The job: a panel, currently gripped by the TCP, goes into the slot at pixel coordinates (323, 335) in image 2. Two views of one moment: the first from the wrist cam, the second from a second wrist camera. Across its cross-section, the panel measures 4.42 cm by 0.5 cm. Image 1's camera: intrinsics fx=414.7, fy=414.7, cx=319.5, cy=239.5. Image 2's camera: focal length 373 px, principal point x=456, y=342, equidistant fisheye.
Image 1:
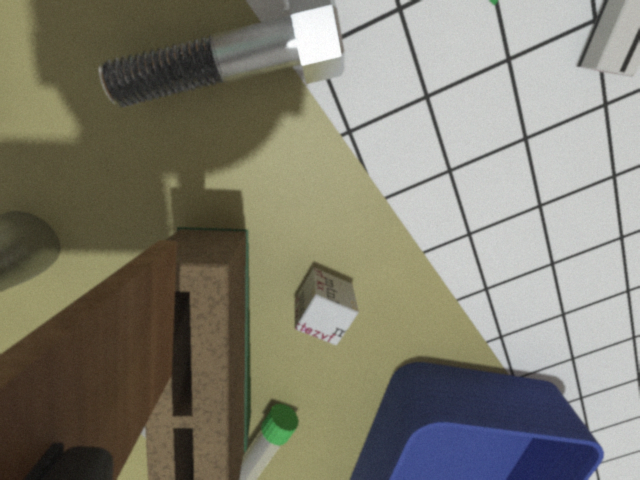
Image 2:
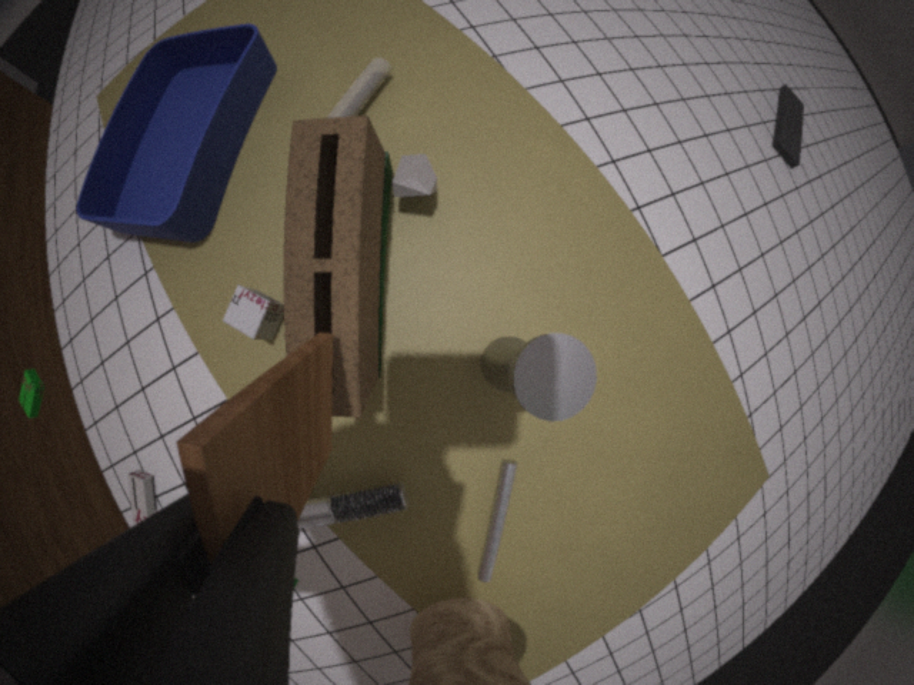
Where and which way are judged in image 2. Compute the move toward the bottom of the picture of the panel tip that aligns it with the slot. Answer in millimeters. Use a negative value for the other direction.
-19.7

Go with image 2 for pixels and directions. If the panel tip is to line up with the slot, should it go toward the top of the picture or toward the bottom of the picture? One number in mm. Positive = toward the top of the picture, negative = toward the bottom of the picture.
19.7

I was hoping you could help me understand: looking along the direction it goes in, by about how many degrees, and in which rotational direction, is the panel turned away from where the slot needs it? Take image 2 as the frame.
3.7° clockwise

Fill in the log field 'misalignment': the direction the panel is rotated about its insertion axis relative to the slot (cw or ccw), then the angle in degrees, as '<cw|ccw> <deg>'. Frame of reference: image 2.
cw 3.7
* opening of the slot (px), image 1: x=181, y=356
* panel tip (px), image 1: x=165, y=310
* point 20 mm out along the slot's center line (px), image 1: x=162, y=390
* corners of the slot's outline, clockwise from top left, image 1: x=168, y=290, x=189, y=291, x=192, y=416, x=172, y=416
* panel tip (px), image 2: x=325, y=393
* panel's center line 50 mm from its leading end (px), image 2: x=273, y=466
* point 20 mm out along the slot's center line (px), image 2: x=305, y=348
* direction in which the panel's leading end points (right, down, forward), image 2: [-0.06, -0.23, 0.97]
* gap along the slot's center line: 7.5 mm
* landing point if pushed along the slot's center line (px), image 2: x=330, y=386
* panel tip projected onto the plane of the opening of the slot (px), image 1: x=172, y=301
